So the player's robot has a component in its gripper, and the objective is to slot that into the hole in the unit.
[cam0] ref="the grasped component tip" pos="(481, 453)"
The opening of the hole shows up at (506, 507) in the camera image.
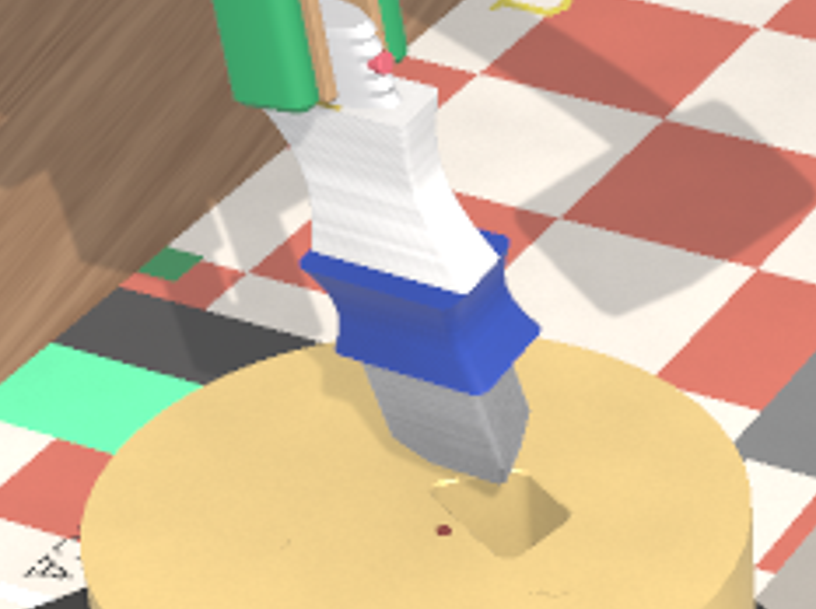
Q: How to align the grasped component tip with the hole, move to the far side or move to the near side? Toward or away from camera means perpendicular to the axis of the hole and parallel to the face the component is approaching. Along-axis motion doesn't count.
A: near side
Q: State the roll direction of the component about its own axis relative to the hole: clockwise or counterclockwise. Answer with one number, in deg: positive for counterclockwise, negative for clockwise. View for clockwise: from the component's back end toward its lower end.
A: 21.4
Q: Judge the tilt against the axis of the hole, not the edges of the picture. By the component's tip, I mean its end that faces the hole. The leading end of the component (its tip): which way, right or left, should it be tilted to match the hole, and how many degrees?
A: Left, 12.2°
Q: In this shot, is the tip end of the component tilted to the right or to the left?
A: It's tilted to the right.
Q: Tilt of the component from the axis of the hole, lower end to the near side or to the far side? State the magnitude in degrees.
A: 7.0° to the far side
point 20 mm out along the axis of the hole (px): (495, 378)
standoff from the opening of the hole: 5.6 mm
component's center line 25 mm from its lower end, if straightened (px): (466, 288)
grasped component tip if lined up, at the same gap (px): (503, 472)
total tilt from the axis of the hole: 14.0°
